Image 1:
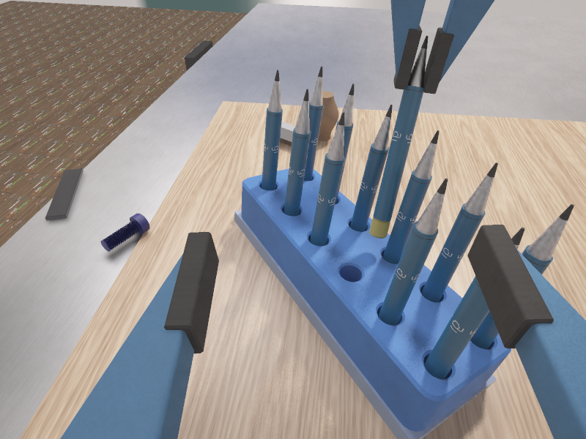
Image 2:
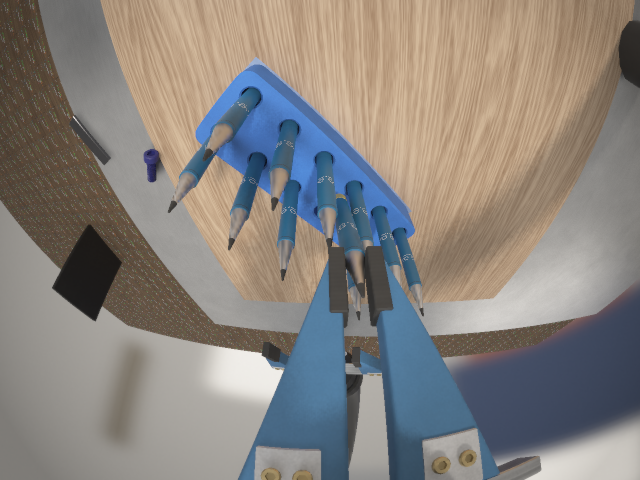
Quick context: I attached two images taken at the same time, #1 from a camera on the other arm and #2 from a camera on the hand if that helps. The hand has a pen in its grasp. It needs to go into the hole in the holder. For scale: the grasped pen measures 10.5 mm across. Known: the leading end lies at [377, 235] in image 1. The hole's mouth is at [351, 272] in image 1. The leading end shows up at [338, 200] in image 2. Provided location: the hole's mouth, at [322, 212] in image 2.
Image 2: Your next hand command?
Swing the pen's tail end 20° to the far side, pivoting on its leading end. Shift the pen 13.1 mm left and 20.6 mm to the far side. Then guide it straight in.

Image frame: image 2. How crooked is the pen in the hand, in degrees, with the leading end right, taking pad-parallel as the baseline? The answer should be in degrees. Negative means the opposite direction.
-1
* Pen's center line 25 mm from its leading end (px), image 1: [387, 195]
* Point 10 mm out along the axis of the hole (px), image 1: [354, 259]
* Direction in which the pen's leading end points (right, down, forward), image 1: [-0.16, 0.94, 0.30]
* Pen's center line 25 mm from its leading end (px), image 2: [341, 211]
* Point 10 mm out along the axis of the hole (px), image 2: [322, 220]
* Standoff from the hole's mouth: 13.1 mm
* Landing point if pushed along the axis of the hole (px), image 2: [337, 189]
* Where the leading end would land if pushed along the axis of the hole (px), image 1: [372, 251]
